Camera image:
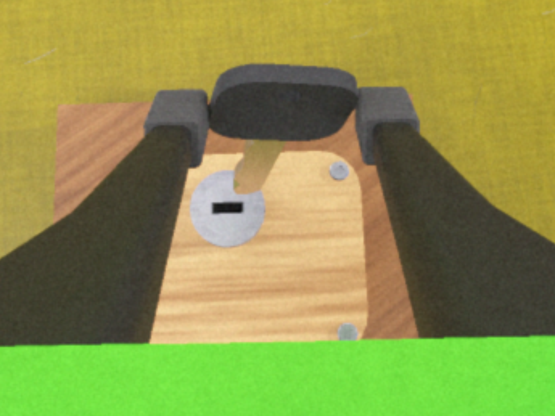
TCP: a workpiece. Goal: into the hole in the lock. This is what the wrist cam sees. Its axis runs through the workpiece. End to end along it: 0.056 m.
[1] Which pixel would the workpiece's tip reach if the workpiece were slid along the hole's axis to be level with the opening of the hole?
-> (244, 200)
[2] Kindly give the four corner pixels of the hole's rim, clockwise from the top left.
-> (211, 202), (243, 201), (243, 213), (211, 214)
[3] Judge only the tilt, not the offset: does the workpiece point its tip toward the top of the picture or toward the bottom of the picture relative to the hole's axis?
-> Down
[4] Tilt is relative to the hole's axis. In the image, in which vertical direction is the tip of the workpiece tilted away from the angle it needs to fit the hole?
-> Down
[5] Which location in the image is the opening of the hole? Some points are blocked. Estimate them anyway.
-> (227, 207)
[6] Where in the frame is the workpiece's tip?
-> (241, 189)
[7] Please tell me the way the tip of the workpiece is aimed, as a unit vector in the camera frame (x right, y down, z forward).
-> [-0.21, 0.51, 0.83]
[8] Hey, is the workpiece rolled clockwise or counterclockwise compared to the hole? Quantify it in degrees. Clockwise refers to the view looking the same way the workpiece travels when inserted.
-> Clockwise, 1 degree
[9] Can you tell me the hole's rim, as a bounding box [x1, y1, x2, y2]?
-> [211, 201, 243, 214]
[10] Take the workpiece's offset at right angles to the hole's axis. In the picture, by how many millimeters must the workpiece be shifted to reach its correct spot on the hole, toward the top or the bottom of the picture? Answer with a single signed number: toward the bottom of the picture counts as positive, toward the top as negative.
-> +1.7 mm
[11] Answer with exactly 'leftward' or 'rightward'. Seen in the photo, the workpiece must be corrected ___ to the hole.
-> leftward
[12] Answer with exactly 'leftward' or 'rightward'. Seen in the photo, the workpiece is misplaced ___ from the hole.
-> rightward
